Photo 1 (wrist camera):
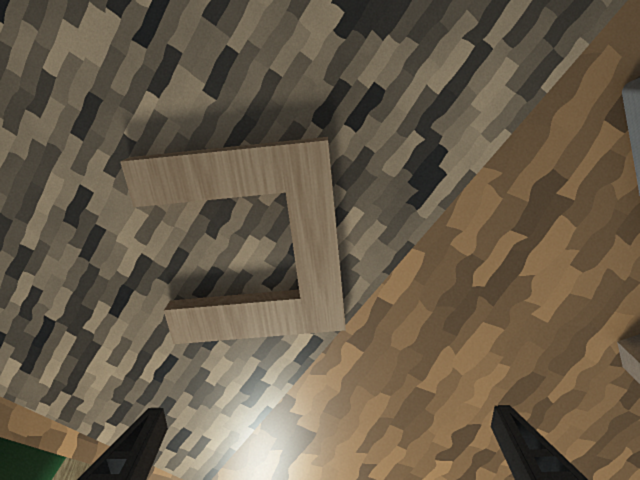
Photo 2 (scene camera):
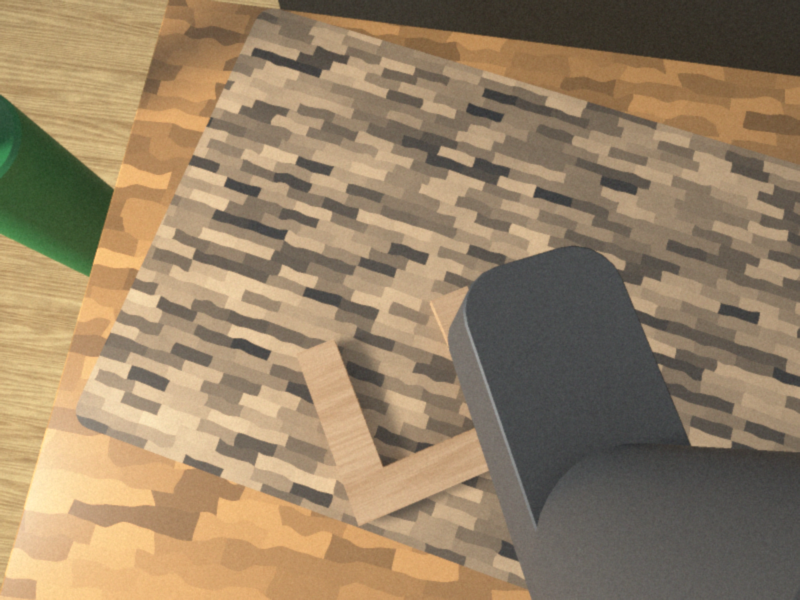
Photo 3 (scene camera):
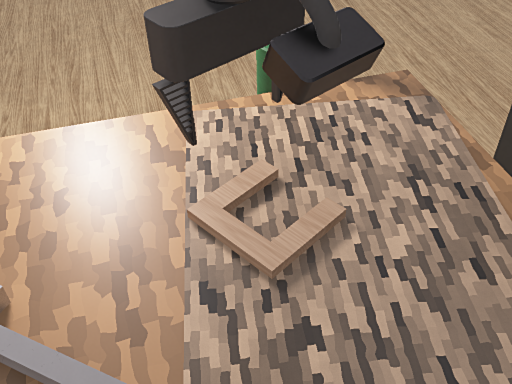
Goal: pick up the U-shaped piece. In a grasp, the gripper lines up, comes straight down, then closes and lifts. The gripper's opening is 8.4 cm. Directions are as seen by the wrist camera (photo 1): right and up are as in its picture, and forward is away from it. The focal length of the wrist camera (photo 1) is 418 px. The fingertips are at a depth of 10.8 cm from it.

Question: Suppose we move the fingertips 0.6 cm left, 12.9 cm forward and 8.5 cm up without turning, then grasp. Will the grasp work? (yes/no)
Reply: no
